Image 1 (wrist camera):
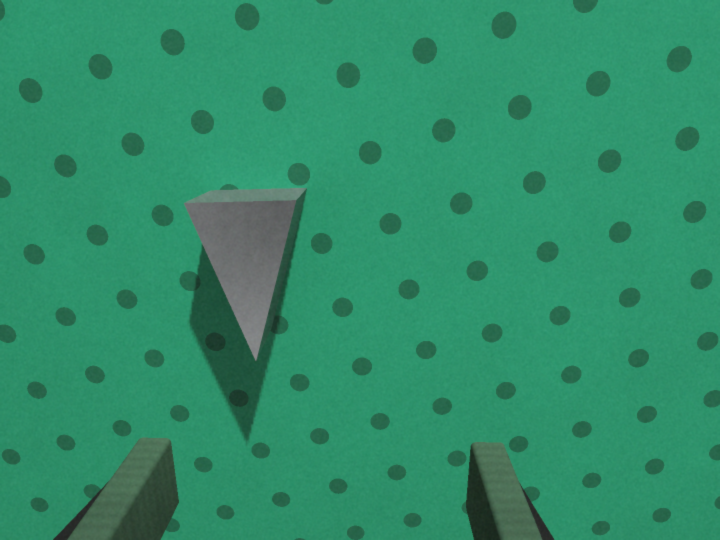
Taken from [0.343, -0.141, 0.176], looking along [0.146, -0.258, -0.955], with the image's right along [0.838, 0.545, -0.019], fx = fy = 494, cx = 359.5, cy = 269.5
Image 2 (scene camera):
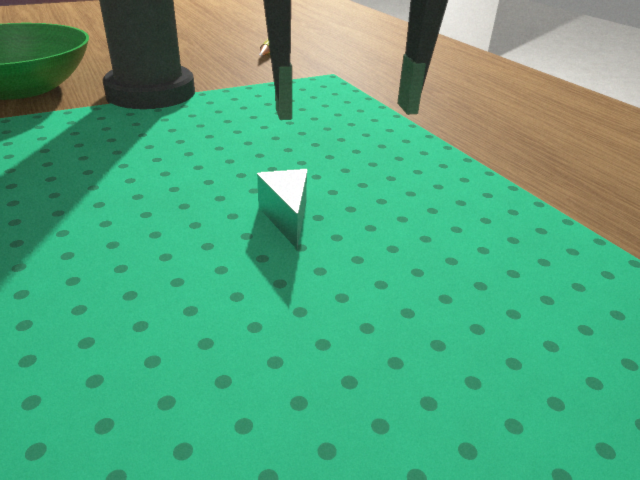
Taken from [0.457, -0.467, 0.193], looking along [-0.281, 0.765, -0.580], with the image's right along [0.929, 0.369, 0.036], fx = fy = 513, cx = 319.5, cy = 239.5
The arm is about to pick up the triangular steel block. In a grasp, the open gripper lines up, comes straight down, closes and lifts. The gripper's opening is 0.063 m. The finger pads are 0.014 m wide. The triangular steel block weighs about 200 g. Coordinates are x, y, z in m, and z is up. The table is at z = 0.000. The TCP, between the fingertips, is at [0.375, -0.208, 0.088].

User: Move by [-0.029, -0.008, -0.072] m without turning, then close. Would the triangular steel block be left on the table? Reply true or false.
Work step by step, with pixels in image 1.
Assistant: Open fingertips: [168, 306] and [347, 308]
Their height above the table: 0.015 m
Way in: clear.
The fingers overlap it by 0.012 m from their tips.
Width at the pads: 0.013 m
Once gripped, the pads press on it about 20° from head-on.
Weight: about 200 g
Center of mass: [255, 247], 0.021 m horizontally from the middle of where it's gripped
The pads can hold that.
Answer: false
